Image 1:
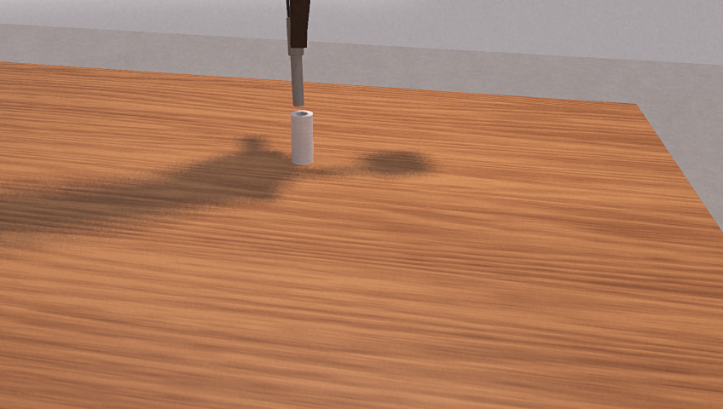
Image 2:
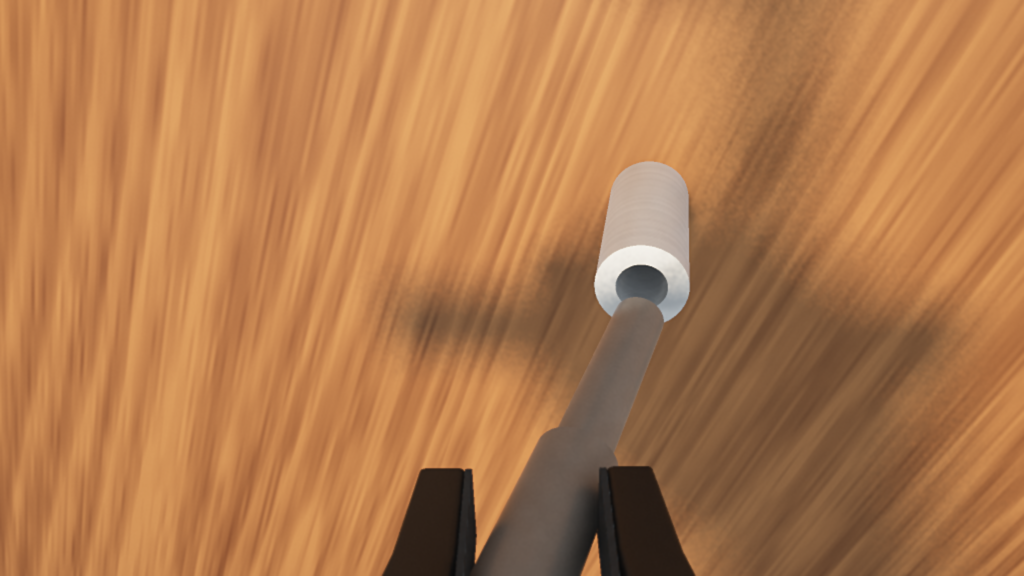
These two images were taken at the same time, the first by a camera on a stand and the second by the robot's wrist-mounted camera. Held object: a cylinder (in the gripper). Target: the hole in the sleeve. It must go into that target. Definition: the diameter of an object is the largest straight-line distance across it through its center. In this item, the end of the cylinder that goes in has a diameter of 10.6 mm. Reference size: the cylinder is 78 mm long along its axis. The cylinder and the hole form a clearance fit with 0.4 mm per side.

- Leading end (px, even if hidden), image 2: (639, 317)
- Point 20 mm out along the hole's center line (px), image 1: (301, 92)
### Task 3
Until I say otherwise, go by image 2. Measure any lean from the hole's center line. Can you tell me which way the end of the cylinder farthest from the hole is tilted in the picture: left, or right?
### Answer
Left
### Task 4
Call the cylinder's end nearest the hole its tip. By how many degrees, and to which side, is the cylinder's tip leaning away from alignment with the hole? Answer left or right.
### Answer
10.7 degrees, right
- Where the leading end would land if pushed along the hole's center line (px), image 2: (641, 298)
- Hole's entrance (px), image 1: (301, 113)
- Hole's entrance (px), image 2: (641, 287)
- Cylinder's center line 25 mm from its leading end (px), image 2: (608, 387)
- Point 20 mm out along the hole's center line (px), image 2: (637, 338)
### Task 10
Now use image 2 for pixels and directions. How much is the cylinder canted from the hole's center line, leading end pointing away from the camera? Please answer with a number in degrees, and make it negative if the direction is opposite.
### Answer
-0.9
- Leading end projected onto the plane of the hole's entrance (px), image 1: (298, 113)
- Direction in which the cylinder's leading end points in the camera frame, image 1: [0.03, 0.97, 0.26]
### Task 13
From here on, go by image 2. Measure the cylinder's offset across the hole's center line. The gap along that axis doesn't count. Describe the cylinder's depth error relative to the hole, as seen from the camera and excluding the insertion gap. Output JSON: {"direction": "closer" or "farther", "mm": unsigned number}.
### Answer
{"direction": "farther", "mm": 2.8}
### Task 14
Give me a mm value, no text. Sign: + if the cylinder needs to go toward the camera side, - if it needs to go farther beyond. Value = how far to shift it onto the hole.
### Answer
2.8
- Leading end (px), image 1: (298, 105)
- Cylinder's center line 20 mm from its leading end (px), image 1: (297, 83)
